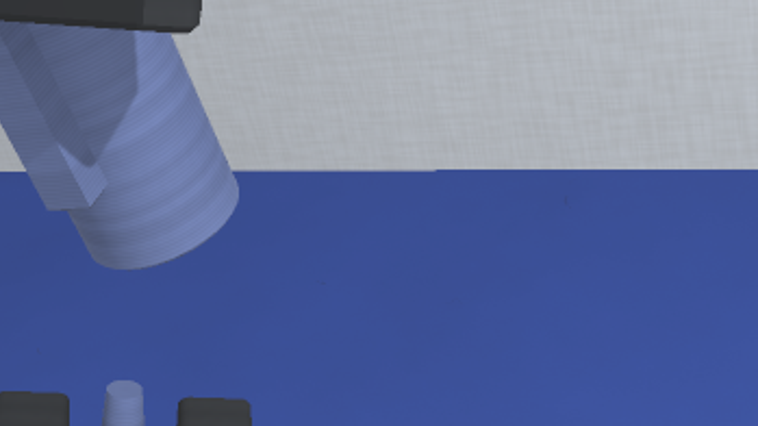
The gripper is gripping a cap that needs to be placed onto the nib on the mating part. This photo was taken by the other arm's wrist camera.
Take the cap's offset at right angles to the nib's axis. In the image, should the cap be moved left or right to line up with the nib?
Left

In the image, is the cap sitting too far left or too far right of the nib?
Right

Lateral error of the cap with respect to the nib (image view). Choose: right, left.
Right

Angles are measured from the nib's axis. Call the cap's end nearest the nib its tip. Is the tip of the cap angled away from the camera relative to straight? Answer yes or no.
yes

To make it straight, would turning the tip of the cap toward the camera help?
Yes

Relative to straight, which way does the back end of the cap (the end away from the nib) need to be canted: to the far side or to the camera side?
Far side

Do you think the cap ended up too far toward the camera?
No

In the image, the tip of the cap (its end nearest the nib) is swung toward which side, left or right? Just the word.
right

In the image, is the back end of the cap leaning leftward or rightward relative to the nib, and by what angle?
Leftward, 25°

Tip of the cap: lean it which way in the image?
Left
